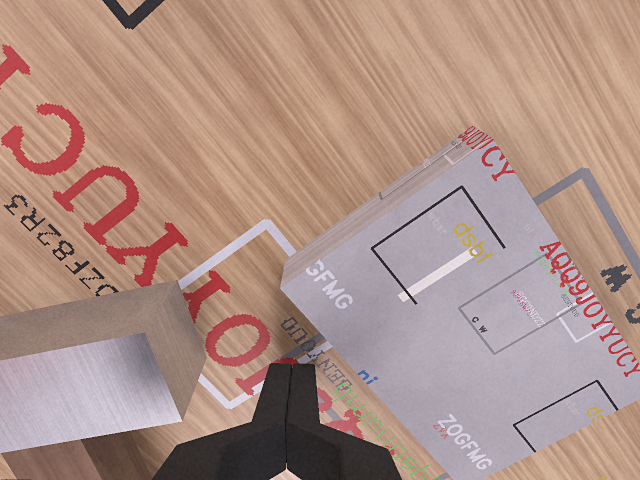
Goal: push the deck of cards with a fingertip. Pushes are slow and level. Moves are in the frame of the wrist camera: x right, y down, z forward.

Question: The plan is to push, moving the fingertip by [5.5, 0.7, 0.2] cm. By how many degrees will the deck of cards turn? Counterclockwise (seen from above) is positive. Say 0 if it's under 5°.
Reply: 29
